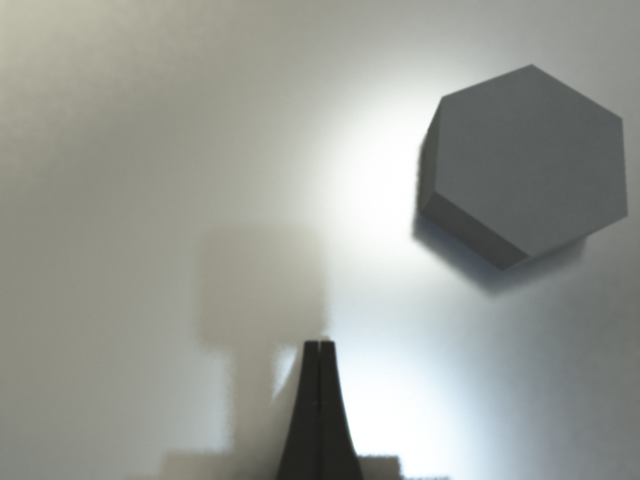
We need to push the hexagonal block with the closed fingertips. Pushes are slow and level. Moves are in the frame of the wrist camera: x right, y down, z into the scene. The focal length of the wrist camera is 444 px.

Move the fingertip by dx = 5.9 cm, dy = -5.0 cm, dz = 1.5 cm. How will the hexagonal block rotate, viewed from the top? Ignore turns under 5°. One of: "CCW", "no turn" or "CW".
no turn

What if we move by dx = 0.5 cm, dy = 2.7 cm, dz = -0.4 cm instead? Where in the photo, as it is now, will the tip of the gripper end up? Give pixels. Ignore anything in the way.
[338, 448]

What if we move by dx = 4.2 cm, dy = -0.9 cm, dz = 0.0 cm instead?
[469, 317]
